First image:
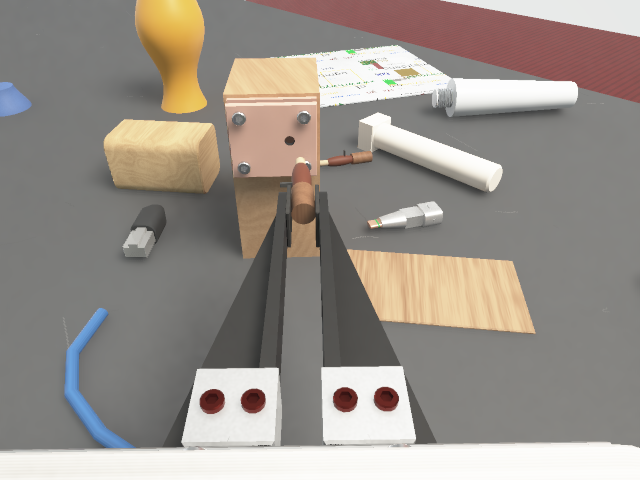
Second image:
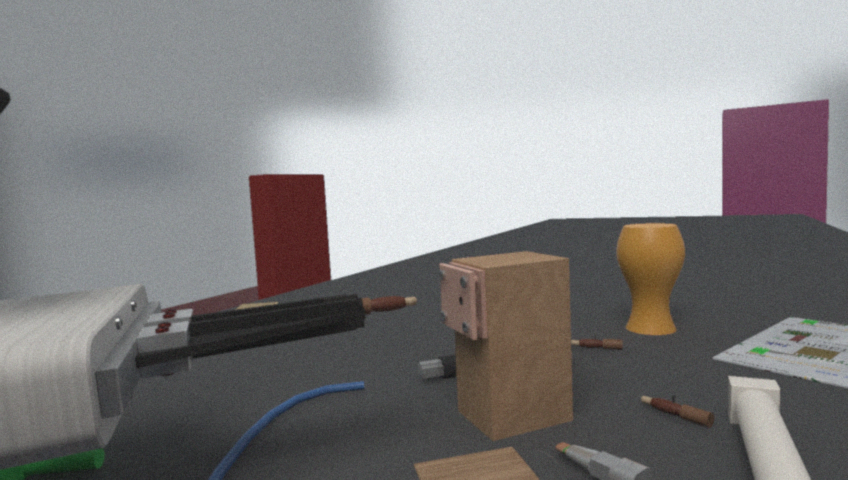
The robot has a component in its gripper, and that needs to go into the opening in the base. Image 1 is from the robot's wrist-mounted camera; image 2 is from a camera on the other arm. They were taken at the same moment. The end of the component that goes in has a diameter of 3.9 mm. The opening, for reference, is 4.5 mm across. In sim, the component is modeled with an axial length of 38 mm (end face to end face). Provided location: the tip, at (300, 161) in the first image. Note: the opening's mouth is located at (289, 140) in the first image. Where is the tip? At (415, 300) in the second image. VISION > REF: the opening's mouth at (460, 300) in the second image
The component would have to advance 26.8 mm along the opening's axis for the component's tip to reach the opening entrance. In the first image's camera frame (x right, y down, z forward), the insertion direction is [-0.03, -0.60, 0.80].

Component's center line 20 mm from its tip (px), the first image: (302, 186)
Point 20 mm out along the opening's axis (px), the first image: (289, 163)
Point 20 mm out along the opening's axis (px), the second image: (425, 305)
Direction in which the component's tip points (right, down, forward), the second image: [0.92, -0.05, 0.40]
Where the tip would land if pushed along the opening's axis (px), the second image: (464, 294)
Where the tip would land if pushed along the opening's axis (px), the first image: (299, 131)

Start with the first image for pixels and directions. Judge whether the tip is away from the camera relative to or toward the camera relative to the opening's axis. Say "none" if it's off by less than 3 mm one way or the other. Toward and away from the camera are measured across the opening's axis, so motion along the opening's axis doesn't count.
Toward

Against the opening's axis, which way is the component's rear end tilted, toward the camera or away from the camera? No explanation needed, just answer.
Toward

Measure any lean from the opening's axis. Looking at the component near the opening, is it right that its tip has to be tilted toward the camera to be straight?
Yes

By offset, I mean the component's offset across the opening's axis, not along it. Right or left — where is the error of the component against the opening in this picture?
Right

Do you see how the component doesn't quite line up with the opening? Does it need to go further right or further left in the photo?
It needs to go further left.

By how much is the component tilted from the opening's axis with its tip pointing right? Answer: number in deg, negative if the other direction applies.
-1

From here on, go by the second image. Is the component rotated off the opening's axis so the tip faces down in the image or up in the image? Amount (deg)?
1 degree down

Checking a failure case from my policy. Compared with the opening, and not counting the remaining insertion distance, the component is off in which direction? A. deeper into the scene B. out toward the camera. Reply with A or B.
B
